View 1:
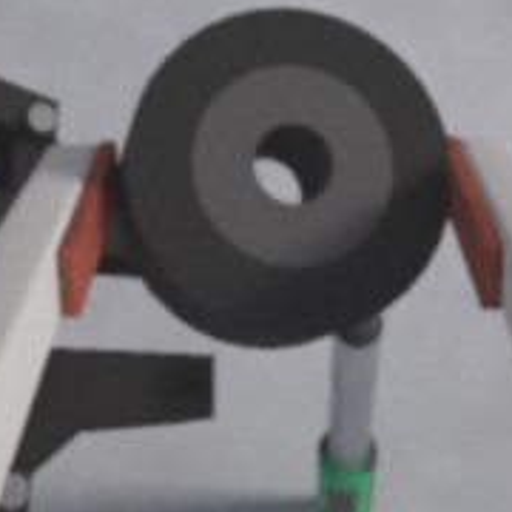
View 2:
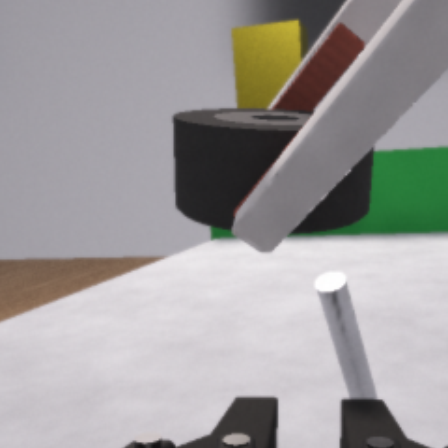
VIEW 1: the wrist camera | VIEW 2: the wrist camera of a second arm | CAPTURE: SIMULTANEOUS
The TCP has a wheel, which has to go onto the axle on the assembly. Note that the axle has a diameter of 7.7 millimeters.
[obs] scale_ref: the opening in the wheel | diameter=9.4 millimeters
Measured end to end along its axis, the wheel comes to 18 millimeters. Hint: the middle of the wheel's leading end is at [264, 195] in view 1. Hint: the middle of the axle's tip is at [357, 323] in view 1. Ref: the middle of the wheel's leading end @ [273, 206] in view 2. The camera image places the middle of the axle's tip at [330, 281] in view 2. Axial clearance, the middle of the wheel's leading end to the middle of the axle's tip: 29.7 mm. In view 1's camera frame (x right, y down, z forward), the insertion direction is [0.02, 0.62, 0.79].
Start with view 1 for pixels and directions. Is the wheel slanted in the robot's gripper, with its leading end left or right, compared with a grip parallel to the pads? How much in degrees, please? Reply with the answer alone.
left, 12°
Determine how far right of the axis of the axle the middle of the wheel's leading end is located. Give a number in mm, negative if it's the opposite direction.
-12.9
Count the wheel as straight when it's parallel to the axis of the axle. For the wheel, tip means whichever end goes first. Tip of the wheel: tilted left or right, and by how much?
Left by 13°
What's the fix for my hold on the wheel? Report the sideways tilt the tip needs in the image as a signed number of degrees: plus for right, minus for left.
13°
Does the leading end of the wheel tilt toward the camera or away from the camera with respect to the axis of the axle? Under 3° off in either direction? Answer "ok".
away
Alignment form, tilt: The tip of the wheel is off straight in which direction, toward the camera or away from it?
The tip is off straight by 16° away from the camera.
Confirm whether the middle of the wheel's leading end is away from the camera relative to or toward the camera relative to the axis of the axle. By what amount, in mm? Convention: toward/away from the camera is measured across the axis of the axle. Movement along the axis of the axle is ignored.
away, 4.8 mm
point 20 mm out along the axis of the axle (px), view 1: [362, 263]
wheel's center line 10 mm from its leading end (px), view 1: [280, 178]
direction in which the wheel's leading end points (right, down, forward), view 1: [-0.20, 0.36, 0.91]
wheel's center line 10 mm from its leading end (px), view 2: [274, 157]
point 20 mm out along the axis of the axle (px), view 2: [310, 212]
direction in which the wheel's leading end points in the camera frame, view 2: [-0.04, 0.96, 0.28]
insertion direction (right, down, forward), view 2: [0.25, 0.85, 0.47]
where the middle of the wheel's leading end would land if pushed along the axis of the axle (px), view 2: [309, 318]
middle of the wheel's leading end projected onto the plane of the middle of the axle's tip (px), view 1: [271, 291]
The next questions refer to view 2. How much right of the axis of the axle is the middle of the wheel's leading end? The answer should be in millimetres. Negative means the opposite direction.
-7.3
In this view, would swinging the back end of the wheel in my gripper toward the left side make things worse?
No
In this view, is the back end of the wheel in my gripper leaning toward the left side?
No
